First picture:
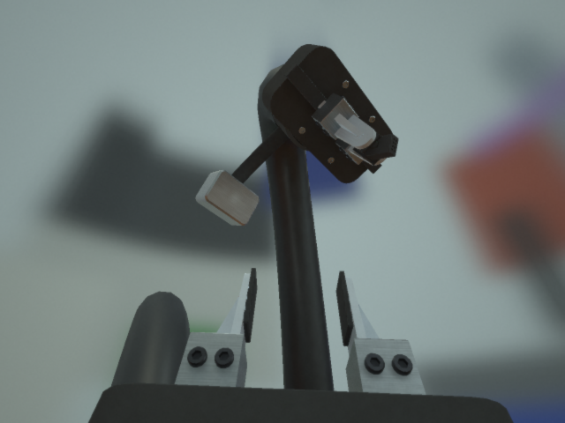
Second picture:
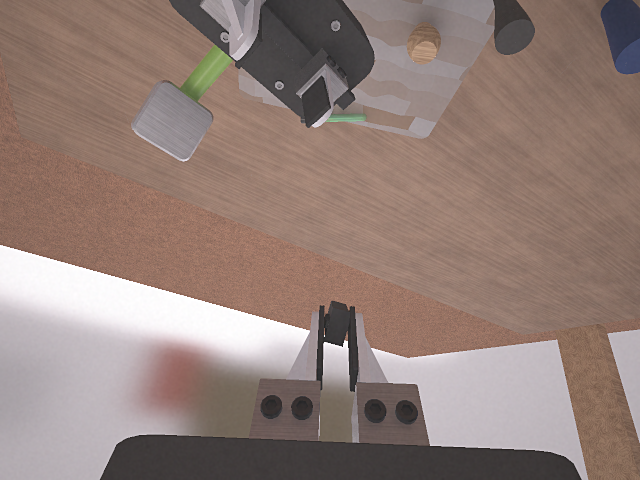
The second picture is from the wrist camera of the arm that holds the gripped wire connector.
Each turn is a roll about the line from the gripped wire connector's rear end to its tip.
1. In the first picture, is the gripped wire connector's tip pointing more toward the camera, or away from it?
Toward

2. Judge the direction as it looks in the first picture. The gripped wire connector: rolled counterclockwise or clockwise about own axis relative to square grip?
Counterclockwise
